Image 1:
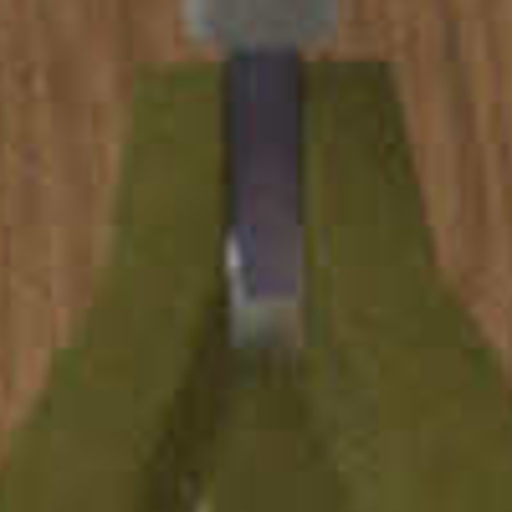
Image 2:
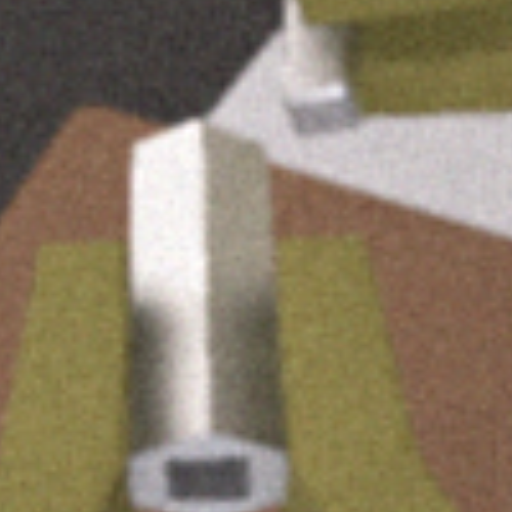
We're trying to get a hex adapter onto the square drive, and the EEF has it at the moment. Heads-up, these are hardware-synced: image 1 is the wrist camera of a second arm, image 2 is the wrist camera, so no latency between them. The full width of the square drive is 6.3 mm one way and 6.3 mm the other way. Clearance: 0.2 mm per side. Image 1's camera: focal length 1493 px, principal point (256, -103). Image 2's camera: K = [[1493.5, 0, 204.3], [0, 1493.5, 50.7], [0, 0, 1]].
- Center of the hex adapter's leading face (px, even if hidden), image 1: (234, 232)
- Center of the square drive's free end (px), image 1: (267, 277)
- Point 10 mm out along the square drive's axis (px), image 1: (268, 337)
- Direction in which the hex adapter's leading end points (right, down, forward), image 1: [-0.06, -0.81, -0.58]
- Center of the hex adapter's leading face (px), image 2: (200, 168)
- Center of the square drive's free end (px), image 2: (321, 117)
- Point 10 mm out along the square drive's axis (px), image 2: (320, 197)
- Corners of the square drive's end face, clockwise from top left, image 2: (287, 104), (341, 94), (355, 131), (302, 140)
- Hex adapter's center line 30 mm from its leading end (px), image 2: (207, 455)
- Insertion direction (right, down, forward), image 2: [0.07, -0.70, 0.71]
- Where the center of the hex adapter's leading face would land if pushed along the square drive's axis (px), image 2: (205, 114)
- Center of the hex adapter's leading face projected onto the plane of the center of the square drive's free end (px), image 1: (232, 189)
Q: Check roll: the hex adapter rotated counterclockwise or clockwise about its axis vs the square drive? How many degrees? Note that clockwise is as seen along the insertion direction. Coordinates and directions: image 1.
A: Clockwise, 18°
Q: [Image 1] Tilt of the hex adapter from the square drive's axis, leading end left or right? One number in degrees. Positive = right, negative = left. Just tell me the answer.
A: -2
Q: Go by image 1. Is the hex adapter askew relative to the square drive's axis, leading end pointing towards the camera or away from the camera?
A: Away
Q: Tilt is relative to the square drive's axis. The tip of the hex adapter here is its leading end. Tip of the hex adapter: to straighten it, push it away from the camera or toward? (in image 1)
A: Toward
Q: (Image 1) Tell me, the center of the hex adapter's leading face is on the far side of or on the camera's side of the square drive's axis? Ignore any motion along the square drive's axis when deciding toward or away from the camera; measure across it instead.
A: Far side
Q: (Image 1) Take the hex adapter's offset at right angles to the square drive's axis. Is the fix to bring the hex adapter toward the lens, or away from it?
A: Toward the lens, 11 mm.
